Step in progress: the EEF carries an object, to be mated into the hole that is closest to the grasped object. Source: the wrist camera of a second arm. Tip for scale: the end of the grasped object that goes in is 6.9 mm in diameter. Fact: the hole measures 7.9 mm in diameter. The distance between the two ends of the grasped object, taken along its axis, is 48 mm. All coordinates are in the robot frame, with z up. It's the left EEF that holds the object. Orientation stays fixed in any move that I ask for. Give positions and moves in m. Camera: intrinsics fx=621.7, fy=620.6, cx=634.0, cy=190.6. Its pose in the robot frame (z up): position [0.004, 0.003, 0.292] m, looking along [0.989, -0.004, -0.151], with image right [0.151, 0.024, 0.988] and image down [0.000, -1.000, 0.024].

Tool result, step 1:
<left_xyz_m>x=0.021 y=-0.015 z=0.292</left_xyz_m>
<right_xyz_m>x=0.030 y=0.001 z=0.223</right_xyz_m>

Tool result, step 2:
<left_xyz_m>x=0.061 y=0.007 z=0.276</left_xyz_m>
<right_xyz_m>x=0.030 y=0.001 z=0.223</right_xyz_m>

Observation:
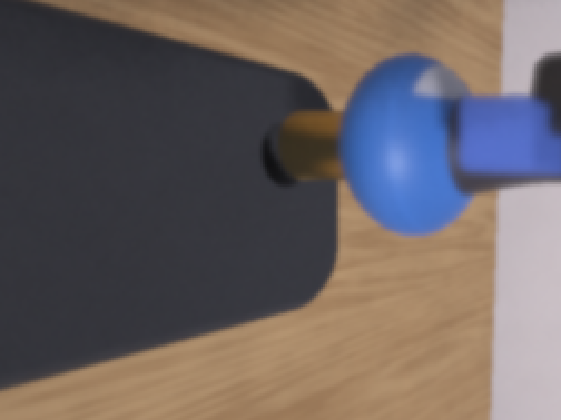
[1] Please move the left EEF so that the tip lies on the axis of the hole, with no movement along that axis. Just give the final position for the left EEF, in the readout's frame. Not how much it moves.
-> x=0.073 y=0.007 z=0.276
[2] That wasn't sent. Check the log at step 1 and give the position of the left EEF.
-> x=0.021 y=-0.015 z=0.292
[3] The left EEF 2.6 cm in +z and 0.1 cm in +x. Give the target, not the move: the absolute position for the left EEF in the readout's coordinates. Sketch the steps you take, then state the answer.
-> Now at x=0.061 y=0.007 z=0.276
Move by x=0.001 y=0.000 z=0.026
x: 0.061 + 0.001 = 0.062
y: 0.007 + 0.000 = 0.007
z: 0.276 + 0.026 = 0.302
Answer: x=0.062 y=0.007 z=0.302
